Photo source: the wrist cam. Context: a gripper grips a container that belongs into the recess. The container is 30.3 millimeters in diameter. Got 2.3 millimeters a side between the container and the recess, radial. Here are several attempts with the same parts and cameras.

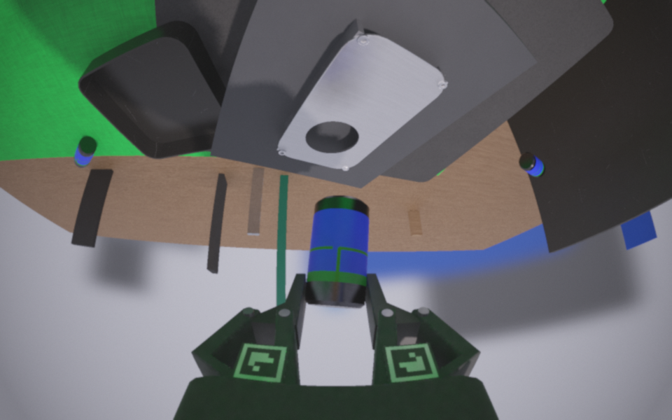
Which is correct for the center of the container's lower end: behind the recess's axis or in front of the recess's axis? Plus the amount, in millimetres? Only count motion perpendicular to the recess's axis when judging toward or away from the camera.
3 mm in front
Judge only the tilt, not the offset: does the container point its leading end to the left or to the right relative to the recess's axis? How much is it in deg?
6 degrees right
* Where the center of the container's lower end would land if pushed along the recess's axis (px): [338, 135]

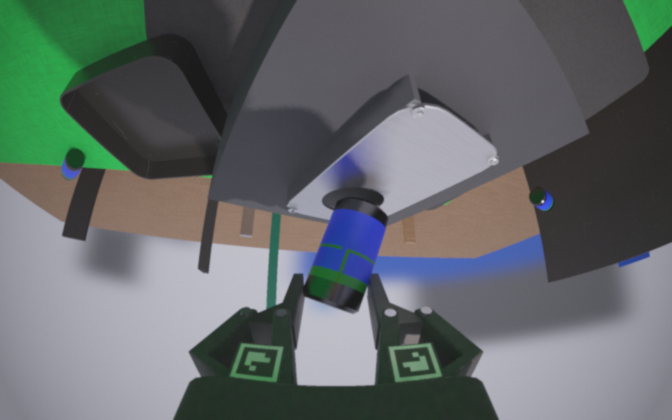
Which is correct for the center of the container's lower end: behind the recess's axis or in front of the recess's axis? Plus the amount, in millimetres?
1 mm behind
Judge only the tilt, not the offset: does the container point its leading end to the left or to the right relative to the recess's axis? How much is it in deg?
20 degrees right
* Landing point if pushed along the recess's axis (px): [362, 201]
